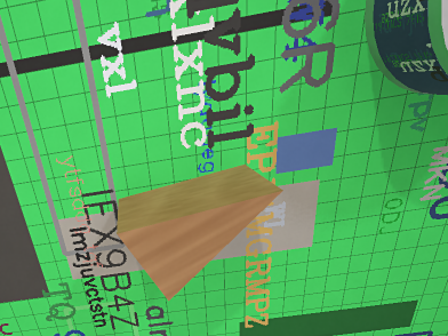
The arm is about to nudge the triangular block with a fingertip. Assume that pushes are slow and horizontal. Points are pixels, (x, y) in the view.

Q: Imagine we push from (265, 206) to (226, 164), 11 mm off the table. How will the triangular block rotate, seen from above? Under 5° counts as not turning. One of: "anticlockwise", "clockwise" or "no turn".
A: anticlockwise
